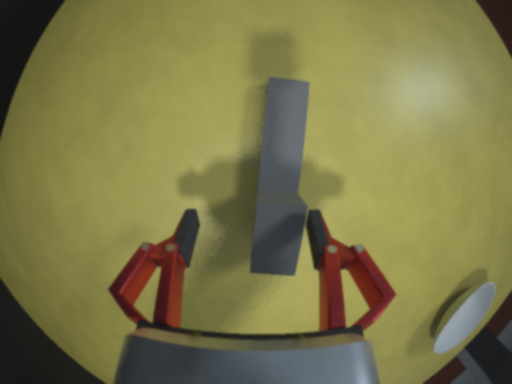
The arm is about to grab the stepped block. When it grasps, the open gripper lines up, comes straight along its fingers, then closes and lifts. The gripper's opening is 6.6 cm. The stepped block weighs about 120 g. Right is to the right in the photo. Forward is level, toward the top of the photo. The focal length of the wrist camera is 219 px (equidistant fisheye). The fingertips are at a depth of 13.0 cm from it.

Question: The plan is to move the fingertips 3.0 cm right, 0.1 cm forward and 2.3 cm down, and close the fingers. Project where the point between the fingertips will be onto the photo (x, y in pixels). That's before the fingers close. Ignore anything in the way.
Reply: [295, 206]

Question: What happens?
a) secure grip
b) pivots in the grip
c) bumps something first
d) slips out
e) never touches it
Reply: a

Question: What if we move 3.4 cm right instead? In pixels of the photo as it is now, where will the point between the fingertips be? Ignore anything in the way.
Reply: [308, 217]

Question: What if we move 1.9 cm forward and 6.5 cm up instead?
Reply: [244, 230]
